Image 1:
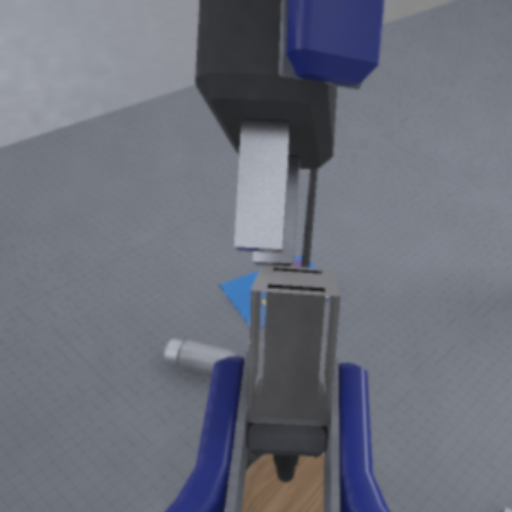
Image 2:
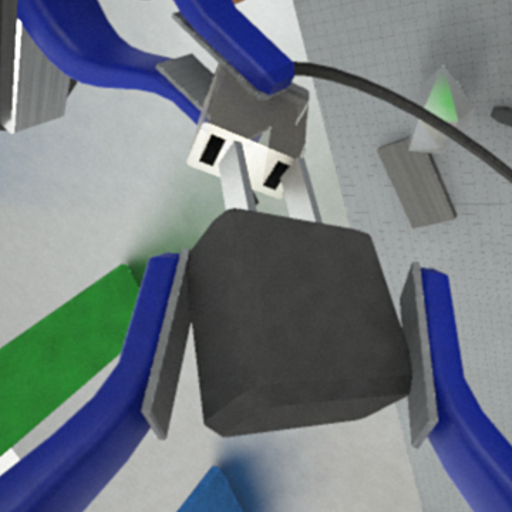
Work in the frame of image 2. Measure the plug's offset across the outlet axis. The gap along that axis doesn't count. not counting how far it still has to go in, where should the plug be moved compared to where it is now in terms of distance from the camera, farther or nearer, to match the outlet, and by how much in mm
farther, 4.0 mm
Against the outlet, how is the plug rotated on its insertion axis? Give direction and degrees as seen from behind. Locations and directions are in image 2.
Clockwise 6°
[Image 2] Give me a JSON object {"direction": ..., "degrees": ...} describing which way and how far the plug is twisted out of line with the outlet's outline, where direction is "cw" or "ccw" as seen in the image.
{"direction": "cw", "degrees": 6}
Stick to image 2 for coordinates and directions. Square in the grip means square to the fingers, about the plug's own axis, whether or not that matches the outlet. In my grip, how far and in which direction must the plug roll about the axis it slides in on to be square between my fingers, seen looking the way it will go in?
31° counterclockwise
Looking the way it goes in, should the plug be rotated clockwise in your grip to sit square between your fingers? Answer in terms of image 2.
No
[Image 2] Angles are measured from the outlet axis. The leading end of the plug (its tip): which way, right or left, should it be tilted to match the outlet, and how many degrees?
Right, 17°
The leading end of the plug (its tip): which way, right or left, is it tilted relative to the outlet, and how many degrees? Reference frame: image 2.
Left, 17°
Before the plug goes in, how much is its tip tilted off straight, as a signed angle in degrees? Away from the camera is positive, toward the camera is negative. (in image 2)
-4°
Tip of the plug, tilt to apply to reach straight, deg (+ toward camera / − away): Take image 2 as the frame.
-4°
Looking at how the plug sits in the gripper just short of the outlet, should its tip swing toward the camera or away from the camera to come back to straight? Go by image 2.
Its tip should swing 4° away from the camera.
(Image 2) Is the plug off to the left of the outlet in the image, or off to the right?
It's off to the right.
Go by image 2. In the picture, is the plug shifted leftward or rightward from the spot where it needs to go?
It's shifted rightward.
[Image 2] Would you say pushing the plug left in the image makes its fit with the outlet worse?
No
